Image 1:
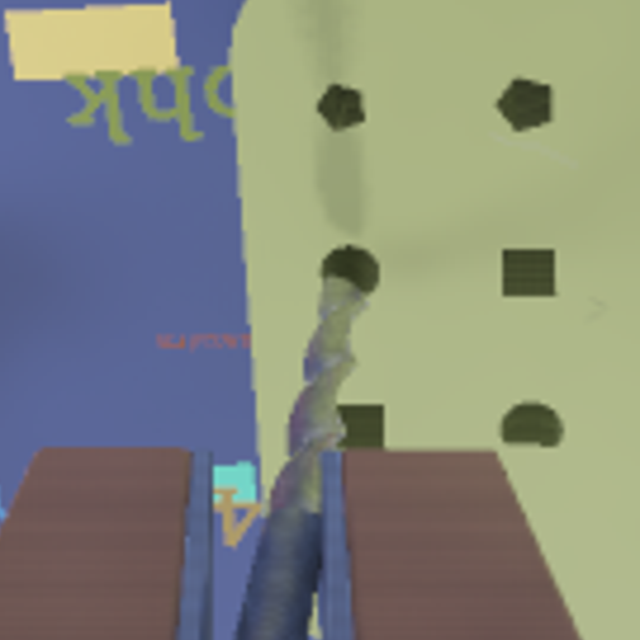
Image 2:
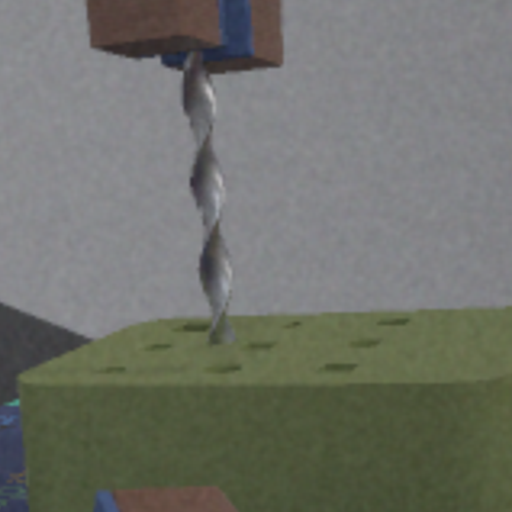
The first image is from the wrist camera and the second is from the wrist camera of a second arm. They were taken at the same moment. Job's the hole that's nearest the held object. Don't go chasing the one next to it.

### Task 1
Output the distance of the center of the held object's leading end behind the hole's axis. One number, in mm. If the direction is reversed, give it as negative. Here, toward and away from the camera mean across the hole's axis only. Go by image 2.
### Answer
-0.1
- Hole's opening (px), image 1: (350, 273)
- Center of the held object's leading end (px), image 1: (346, 292)
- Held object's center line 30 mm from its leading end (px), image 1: (292, 539)
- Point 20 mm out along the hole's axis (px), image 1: (319, 416)
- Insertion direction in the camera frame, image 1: [0.13, -0.33, 0.94]
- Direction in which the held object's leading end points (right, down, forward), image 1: [0.13, -0.33, 0.94]
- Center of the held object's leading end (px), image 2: (221, 342)
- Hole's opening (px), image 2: (221, 369)
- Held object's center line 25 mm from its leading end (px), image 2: (197, 90)
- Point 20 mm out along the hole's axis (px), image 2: (204, 168)
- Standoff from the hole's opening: 2.7 mm
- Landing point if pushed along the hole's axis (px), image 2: (223, 369)
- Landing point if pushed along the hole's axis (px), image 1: (350, 275)
